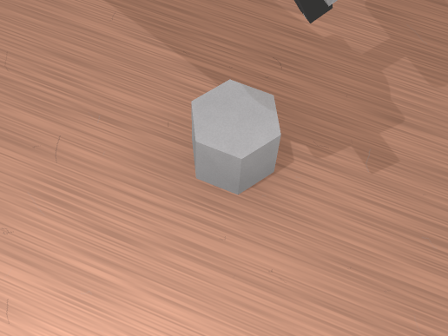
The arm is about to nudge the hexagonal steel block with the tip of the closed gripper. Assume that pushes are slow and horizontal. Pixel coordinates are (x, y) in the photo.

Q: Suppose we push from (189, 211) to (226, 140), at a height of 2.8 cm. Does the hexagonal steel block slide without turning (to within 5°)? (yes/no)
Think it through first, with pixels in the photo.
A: In the photo, it goes mostly up.
The center of mass is at (233, 137). Projected to the push's height, it's at (234, 126).
The push's line passes through the center of mass.
Pushing up, through the center of mass, slides it with almost no turn.
Answer: yes
